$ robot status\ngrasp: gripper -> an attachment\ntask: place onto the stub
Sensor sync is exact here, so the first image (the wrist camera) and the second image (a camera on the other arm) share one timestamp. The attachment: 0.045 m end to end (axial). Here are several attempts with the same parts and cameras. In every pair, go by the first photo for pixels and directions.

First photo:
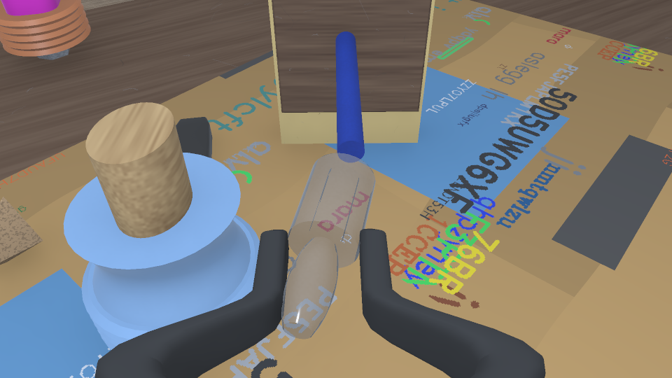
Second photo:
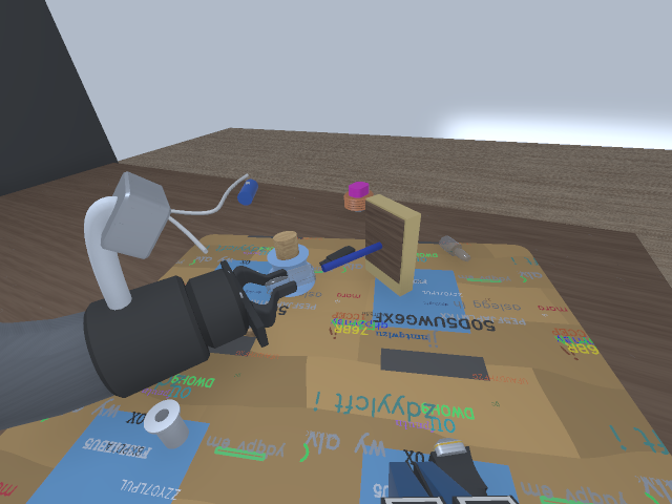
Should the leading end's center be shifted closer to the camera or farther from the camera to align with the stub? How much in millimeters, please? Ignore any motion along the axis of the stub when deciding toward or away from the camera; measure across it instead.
closer, 0.6 mm
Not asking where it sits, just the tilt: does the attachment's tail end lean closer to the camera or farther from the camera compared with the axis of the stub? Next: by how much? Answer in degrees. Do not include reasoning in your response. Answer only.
farther, 4 degrees
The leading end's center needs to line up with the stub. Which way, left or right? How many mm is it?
right, 2.2 mm
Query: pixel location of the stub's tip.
[350, 151]
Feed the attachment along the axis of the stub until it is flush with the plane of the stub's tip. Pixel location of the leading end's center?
[342, 154]
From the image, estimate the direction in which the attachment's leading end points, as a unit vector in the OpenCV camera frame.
[0.21, -0.70, 0.68]
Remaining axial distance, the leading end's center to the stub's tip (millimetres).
9.9 mm

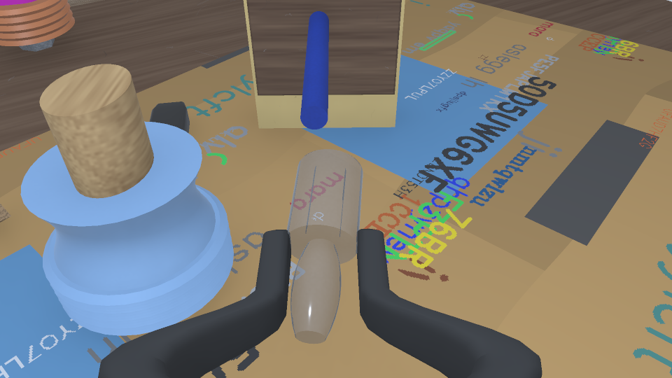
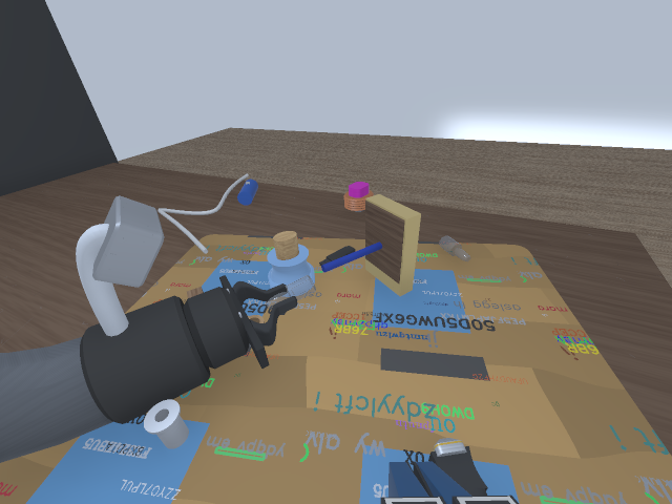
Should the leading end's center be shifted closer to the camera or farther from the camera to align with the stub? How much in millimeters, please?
closer, 6.4 mm
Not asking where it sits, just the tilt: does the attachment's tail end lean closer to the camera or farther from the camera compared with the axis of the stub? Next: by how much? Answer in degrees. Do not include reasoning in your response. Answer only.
farther, 11 degrees
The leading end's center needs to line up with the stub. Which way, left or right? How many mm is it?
left, 4.7 mm
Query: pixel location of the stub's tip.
[314, 117]
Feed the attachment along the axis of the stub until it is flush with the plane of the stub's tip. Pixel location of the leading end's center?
[330, 137]
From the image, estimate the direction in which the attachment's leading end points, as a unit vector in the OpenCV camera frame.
[0.08, -0.77, 0.64]
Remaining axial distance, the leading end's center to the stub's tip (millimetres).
15.4 mm

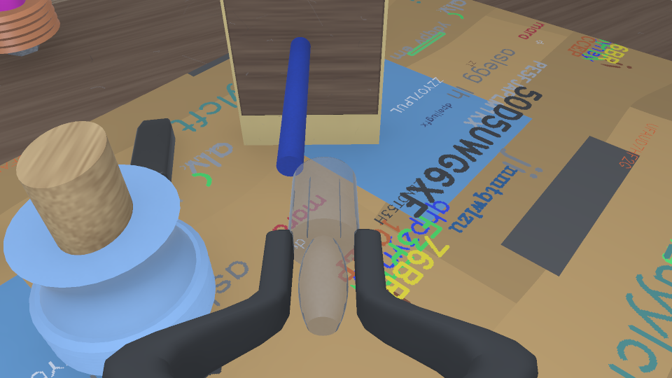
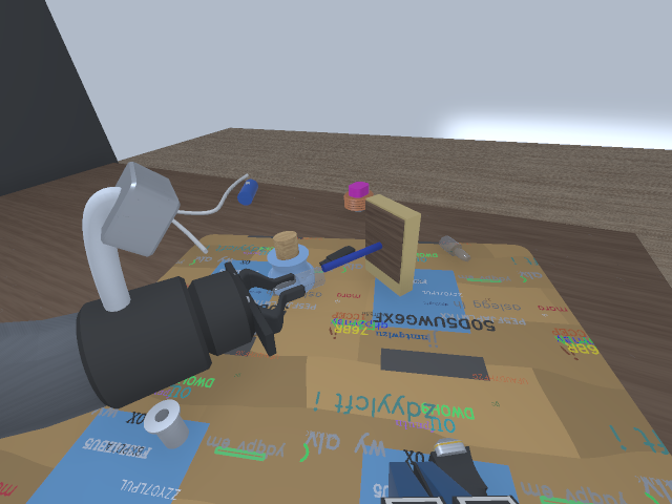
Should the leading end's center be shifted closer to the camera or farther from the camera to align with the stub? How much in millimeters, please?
farther, 2.7 mm
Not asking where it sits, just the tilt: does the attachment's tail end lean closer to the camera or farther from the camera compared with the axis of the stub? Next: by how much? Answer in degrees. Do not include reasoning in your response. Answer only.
closer, 4 degrees
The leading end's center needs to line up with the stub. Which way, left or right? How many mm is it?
left, 9.6 mm
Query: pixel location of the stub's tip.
[289, 166]
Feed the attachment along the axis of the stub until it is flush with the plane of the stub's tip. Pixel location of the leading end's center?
[324, 161]
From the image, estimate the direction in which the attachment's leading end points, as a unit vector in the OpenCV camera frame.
[-0.01, -0.64, 0.77]
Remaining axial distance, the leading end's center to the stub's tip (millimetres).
8.5 mm

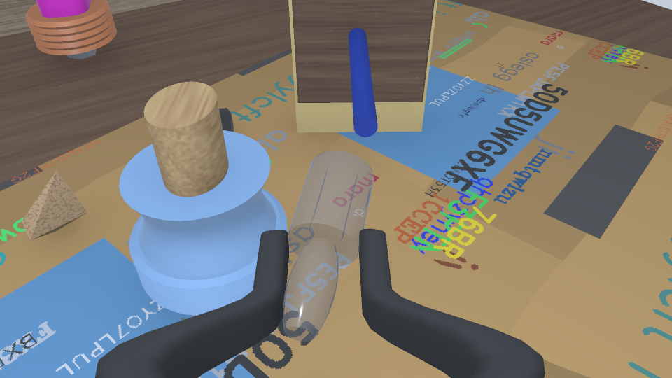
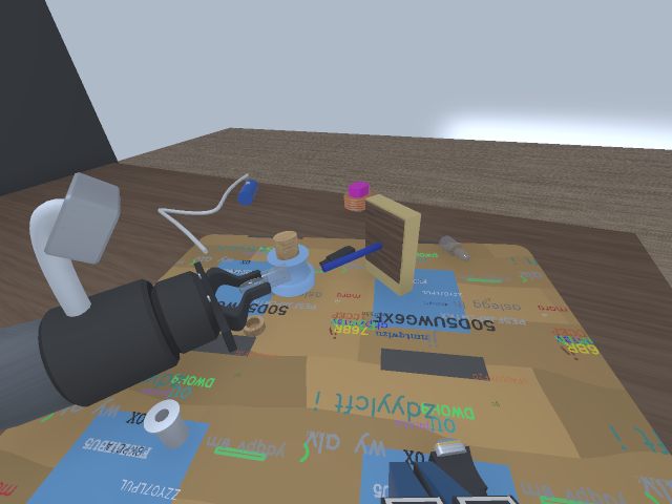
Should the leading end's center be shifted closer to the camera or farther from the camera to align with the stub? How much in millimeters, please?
farther, 6.9 mm
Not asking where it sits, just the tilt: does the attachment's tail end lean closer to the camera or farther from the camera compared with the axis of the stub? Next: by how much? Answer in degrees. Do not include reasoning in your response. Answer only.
farther, 8 degrees
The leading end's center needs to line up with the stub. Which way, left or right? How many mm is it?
right, 7.6 mm
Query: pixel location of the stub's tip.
[365, 127]
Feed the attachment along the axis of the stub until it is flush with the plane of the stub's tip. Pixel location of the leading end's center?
[340, 109]
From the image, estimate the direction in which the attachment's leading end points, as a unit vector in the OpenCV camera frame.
[0.20, -0.74, 0.65]
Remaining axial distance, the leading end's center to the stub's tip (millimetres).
31.9 mm

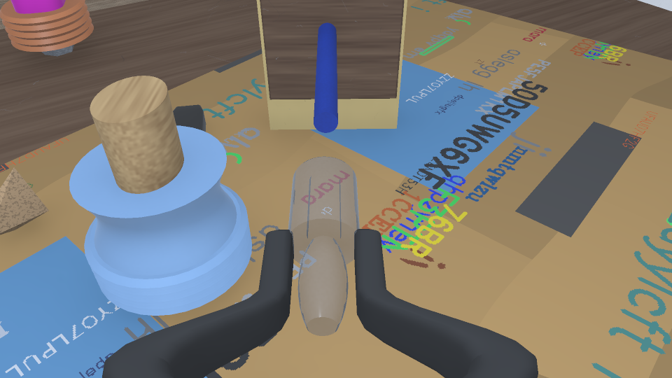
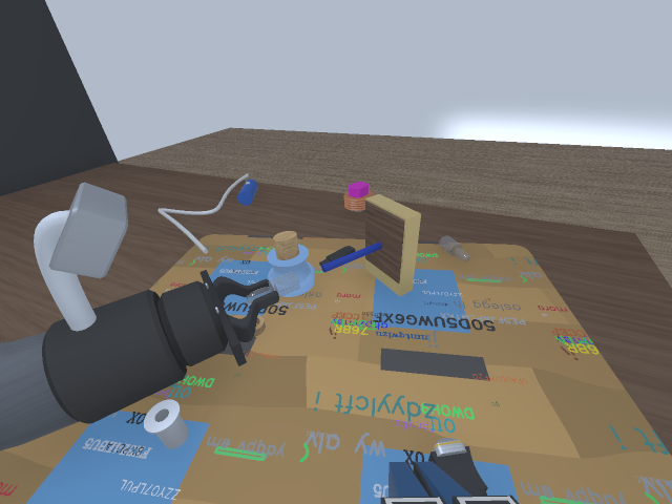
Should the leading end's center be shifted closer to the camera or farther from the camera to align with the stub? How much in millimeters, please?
0.0 mm
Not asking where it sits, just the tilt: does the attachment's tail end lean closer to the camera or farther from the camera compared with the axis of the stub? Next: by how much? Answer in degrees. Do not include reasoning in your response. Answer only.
0 degrees
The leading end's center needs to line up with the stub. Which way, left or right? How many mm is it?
0.0 mm
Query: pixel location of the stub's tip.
[325, 122]
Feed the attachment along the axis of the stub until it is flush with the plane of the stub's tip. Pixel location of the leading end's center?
[325, 122]
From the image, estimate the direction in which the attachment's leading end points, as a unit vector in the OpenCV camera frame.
[-0.01, -0.64, 0.77]
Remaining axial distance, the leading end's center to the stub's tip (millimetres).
29.0 mm
